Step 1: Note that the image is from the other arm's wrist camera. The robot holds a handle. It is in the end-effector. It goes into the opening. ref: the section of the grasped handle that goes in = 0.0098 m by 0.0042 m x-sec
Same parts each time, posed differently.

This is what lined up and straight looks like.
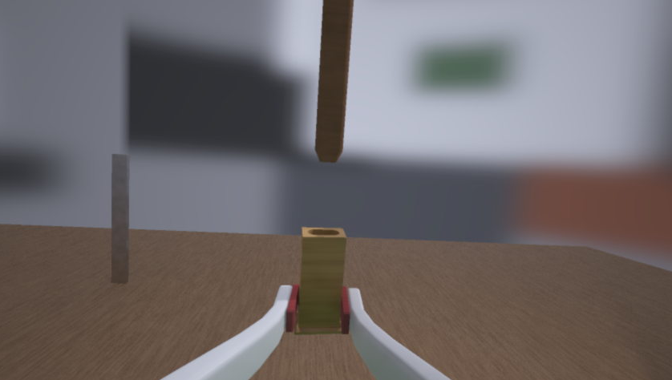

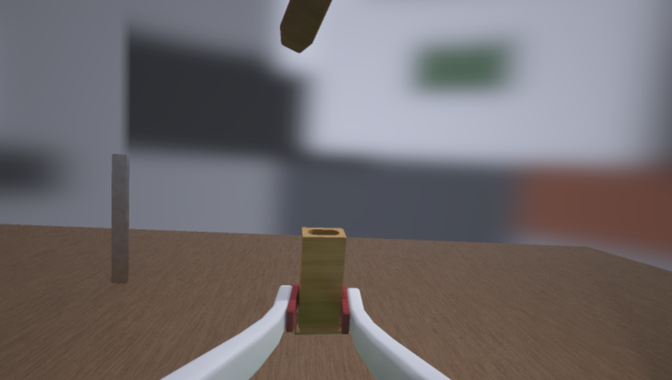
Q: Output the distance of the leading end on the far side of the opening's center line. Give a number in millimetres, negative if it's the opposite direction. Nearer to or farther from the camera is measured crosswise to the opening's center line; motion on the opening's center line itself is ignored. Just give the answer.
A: -14

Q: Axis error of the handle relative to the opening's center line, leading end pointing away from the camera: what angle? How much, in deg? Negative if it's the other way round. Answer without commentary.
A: 26

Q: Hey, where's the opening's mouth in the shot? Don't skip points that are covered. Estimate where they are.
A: [323, 232]

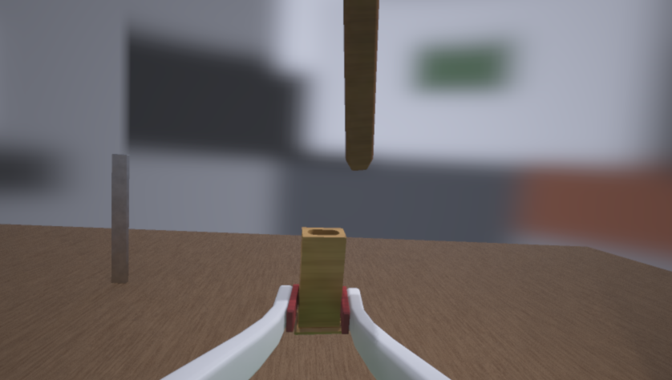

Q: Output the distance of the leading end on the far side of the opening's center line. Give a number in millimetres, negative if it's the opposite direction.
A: 2

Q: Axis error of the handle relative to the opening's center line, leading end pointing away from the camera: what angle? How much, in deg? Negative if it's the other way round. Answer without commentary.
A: 21

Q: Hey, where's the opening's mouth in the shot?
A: [323, 232]

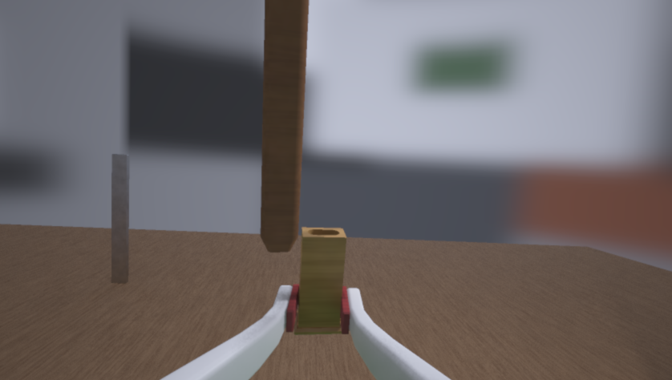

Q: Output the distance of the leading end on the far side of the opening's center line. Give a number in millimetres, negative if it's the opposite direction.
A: -32

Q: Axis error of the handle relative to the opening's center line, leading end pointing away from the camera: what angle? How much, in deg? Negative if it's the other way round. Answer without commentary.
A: 0

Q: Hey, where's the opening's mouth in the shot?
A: [323, 232]

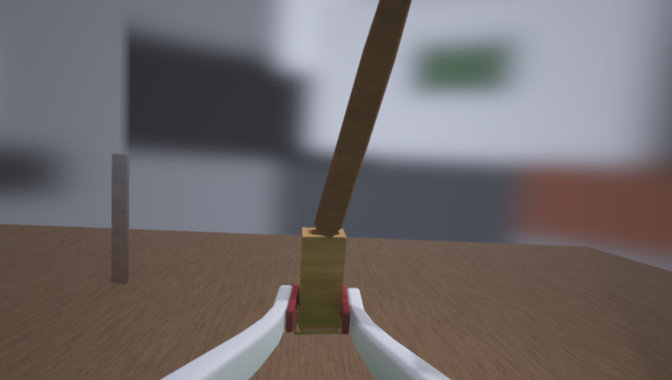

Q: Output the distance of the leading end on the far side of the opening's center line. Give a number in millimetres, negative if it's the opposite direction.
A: -5

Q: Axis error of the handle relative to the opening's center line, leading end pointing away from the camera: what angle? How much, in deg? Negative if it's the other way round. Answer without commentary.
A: 9

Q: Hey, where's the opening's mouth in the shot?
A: [323, 232]

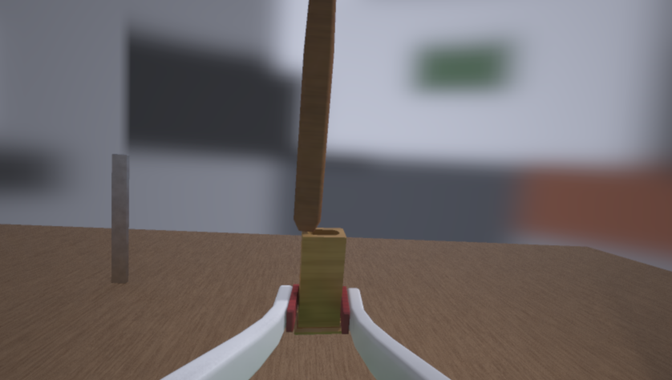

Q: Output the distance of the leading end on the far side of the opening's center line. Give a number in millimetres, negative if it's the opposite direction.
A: -1

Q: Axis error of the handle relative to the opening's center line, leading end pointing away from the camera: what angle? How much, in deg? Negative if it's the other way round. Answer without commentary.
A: 1

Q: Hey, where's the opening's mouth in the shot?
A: [323, 232]

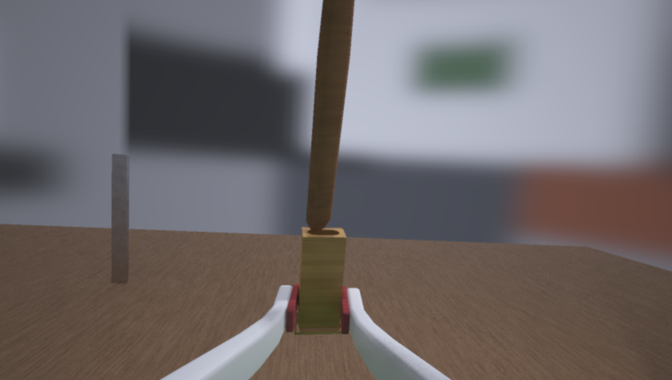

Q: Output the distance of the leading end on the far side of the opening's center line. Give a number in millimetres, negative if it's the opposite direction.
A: 2

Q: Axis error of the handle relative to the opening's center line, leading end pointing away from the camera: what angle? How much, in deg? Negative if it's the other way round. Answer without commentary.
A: 21

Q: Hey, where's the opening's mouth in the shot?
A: [323, 232]

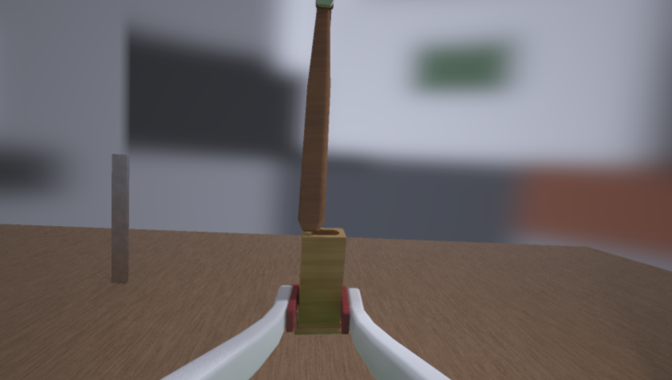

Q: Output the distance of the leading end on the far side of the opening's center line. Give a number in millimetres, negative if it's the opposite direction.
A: -3

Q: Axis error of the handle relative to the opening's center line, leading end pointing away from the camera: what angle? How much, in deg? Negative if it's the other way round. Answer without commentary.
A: -30

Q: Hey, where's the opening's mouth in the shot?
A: [323, 232]
